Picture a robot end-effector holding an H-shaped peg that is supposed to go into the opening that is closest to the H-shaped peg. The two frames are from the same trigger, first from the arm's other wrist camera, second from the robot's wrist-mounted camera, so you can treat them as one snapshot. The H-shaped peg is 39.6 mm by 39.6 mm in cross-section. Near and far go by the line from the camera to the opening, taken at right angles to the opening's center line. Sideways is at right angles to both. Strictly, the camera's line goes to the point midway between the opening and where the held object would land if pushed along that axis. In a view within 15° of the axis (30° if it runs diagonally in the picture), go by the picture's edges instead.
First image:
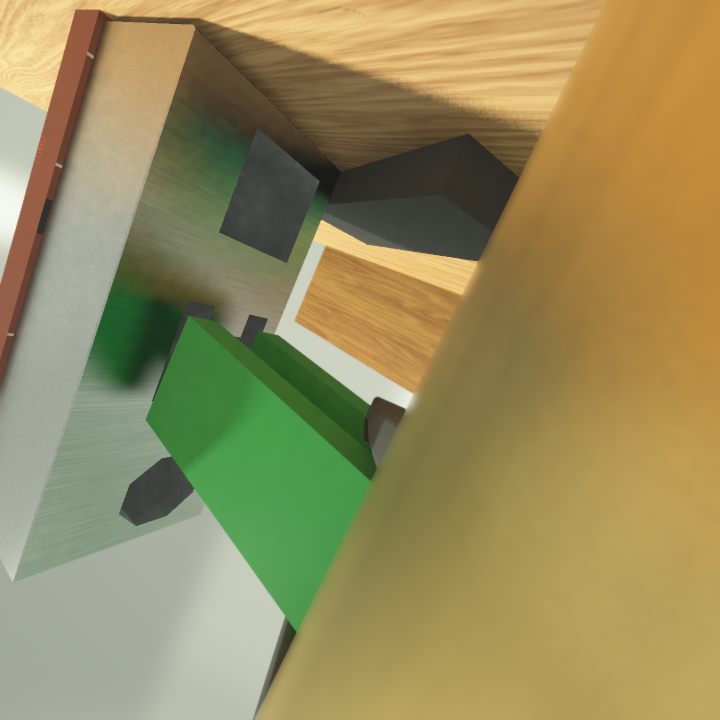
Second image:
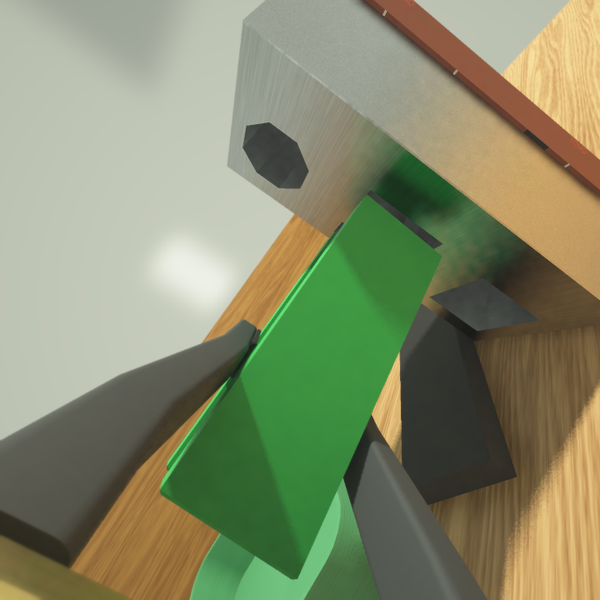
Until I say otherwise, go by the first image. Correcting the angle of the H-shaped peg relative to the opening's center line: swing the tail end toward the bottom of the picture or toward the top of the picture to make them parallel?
up
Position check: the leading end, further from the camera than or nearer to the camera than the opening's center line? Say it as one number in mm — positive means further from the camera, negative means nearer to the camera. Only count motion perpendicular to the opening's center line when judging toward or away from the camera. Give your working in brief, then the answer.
The first image: leading end at (217, 372), opening at (215, 356)
The second image: leading end at (378, 246), opening at (382, 237)
Let g be the gap along the axis, d the offset away from the first image's camera, and s the offset downward in the first image
s ≈ 4.6 mm
In the first image it looks 4.1 mm out along the axis: 0.71 g + 0.71 d - 0.01 s = 4.1
In the second image it looks 0.4 mm across the axis (right is positive): -0.66 d - 0.75 s = 0.4
Solving: g = 11.7 mm, d = -5.8 mm
So: -5.8
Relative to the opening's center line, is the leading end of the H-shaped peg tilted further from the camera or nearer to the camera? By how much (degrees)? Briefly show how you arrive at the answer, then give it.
If it were straight, the H-shaped peg would be seen about 47° from end-on
It's seen about 44° from end-on
Its tail end leans 47 - 44 = 3° nearer to the camera, so its leading end points further from the camera
So: further, 3 degrees
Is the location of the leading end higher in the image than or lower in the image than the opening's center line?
lower
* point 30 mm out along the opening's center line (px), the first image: (264, 391)
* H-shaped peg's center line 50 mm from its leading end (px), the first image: (299, 454)
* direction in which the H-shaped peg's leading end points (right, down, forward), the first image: [-0.71, -0.49, 0.51]
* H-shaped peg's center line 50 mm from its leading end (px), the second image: (327, 332)
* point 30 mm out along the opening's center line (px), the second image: (357, 284)
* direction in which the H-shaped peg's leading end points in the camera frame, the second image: [0.51, -0.74, 0.44]
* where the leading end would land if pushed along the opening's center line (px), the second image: (387, 228)
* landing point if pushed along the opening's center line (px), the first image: (198, 358)
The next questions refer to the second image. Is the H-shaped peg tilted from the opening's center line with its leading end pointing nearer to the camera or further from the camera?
further
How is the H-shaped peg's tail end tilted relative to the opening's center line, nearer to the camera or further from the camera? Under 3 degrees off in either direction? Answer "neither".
nearer
